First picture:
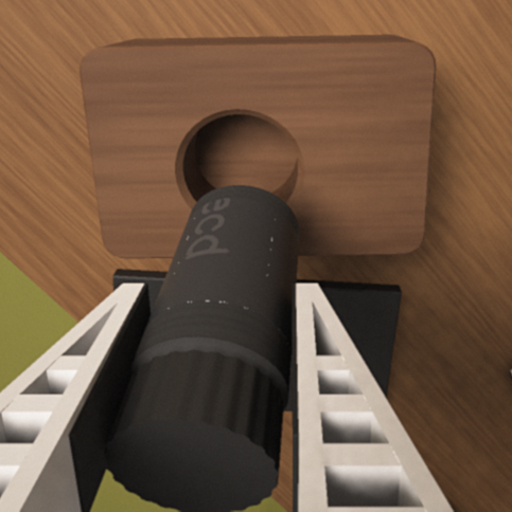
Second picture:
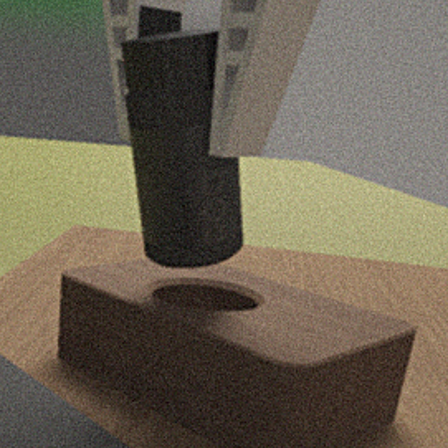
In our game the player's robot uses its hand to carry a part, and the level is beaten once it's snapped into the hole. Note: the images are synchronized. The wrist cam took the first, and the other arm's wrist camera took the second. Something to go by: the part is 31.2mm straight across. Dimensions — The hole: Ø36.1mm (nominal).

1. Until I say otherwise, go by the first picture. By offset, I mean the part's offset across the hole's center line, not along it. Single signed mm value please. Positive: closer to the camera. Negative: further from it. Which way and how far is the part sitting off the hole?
-10
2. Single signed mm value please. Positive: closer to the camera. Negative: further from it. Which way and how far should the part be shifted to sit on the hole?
10
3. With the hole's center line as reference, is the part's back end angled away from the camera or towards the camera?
away
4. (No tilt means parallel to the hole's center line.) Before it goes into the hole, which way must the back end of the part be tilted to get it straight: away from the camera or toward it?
The back end must be tilted 14° toward the camera.
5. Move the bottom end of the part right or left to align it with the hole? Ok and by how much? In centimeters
left, 0.5 cm
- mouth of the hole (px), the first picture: [239, 172]
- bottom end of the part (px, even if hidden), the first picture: [244, 226]
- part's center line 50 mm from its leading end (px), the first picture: [207, 395]
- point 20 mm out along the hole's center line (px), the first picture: [232, 198]
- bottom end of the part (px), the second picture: [194, 253]
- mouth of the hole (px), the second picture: [205, 293]
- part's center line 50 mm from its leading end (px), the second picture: [178, 85]
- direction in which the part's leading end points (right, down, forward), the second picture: [0.13, 0.88, 0.45]
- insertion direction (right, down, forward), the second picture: [-0.08, 0.93, 0.36]
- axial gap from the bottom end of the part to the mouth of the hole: 1.5 cm
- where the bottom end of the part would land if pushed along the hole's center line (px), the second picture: [188, 299]
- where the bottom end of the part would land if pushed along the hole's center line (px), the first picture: [249, 203]
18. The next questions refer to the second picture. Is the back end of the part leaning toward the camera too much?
Yes
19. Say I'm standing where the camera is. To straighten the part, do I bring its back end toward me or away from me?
Away
